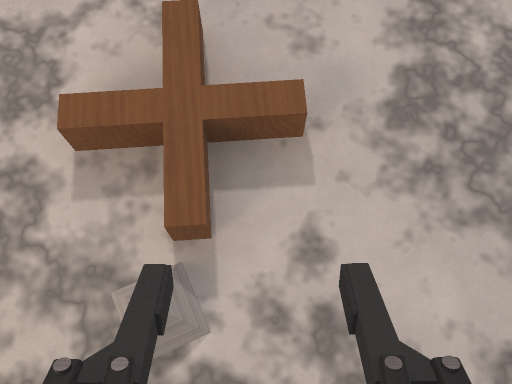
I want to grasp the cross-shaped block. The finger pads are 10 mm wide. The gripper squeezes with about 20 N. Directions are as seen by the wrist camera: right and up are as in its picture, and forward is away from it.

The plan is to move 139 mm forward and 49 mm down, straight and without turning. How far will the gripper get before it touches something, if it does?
About 118 mm

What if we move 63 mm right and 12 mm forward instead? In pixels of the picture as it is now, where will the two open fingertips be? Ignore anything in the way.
(348, 269) and (504, 269)
